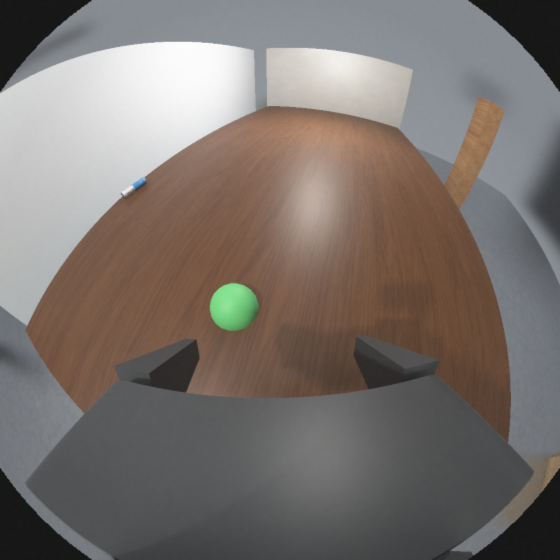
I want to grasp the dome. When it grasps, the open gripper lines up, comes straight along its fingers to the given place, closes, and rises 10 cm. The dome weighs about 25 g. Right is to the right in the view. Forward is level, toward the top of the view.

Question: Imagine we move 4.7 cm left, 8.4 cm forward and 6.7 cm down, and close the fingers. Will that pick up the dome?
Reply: No.

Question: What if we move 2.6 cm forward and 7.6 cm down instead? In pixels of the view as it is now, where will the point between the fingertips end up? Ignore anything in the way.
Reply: (277, 345)

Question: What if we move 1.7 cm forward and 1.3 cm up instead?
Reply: (276, 315)

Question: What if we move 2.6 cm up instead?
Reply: (276, 335)

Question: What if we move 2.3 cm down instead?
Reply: (276, 359)
